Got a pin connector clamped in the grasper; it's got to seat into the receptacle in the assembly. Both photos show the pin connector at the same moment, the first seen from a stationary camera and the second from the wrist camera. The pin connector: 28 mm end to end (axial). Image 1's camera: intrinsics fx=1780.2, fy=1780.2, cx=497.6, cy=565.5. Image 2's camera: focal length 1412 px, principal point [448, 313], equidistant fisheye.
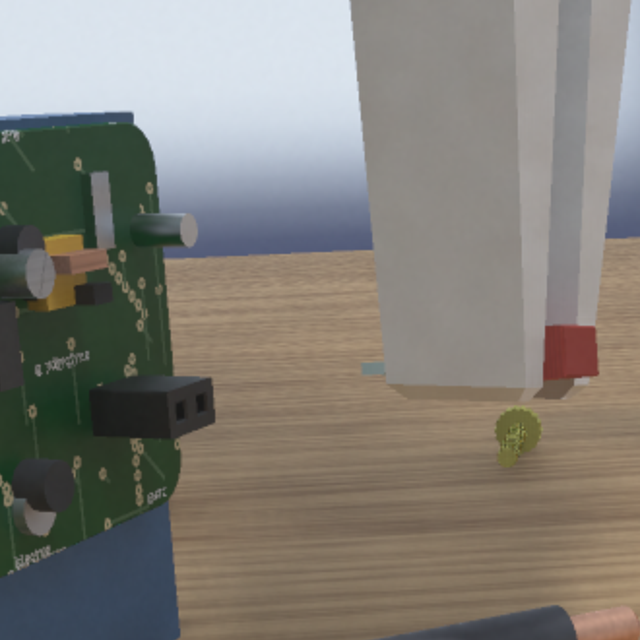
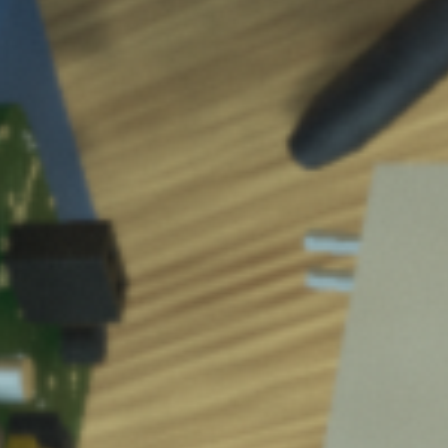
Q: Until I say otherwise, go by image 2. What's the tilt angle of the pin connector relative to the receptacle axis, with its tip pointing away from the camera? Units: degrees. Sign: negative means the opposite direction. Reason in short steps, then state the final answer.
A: If it were straight, the pin connector would be seen about 84° from end-on
It's seen about 81° from end-on
Its rear end leans 84 - 81 = 3° towards the camera, so its tip points away from the camera
=> 3
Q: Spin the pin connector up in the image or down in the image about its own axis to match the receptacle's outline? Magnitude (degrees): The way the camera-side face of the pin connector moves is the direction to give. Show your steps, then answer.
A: Across its tip, its midline runs from [305, 232] to [307, 282]
Matched to the receptacle, that would run from [304, 236] to [308, 278]
So it's rolled about 9° up in the image
=> Down, 9°
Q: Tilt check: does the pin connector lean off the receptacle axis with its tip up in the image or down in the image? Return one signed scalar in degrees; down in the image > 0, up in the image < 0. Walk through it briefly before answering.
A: Tip at [306, 257]
10 mm back along its center line: [403, 267]
If it were straight, that would be at [404, 257]
The difference has a component of 9.8 px down in the image
At about 9.85 px/mm, that's 9.8 / 9.85 = 1.0 mm
Its rear end leans asin(1.0 / 10) = 6° that way, so its tip points up in the image
=> -6
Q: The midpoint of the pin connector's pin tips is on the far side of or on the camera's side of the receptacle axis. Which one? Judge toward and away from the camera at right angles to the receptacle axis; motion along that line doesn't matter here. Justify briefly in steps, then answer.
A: Image 2: tip at [306, 257], receptacle at [116, 272]
Image 1: tip at [373, 369], receptacle at [192, 407]
Let g be the gap along the axis, d the offset away from image 2's camera, and s the offset downward in image 2
s ≈ -1.5 mm
In image 2 it looks 19.4 mm out along the axis: 0.97 g + 0.24 d = 19.4
In image 1 it looks -5.6 mm across the axis (down is positive): 0.79 d - 0.62 s = -5.6
Solving: g = 22.0 mm, d = -8.3 mm
=> Camera's side
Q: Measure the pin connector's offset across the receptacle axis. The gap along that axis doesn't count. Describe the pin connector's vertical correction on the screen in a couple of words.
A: Move it down
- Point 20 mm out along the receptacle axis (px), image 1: [335, 412]
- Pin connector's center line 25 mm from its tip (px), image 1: [560, 352]
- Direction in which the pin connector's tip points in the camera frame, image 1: [-0.92, 0.03, 0.40]
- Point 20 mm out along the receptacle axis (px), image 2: [296, 271]
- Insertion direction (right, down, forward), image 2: [-1.00, 0.00, 0.01]
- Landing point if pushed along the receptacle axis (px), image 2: [97, 259]
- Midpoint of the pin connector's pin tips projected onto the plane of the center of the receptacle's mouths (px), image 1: [217, 365]
